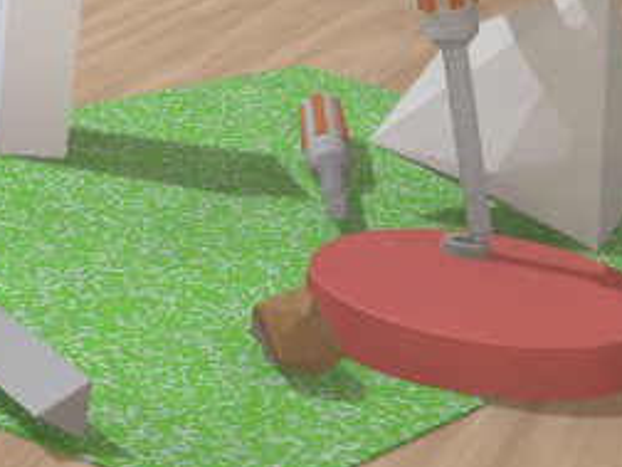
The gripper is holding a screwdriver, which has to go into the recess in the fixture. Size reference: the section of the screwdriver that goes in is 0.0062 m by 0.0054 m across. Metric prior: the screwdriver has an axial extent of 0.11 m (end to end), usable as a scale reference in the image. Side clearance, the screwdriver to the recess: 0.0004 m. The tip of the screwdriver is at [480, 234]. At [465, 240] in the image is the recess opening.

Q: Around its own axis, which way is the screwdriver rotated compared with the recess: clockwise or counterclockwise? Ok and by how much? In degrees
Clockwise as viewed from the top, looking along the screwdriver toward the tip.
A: Unclear from this view: probably between 21° clockwise and 25° counterclockwise. I'd look again from closer, or from another side.
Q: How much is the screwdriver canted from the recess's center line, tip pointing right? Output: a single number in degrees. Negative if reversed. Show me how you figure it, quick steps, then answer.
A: Tip at [480, 234]
50 mm back along its center line: [453, 36]
If it were straight, that would be at [510, 37]
The difference has a component of 57.3 px left
At about 4.13 px/mm, that's 57.3 / 4.13 = 13.9 mm
Its top leans asin(13.9 / 50) = 16° that way, so its tip points right
Answer: 16
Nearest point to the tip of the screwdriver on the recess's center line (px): [467, 232]
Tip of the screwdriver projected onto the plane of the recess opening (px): [479, 242]
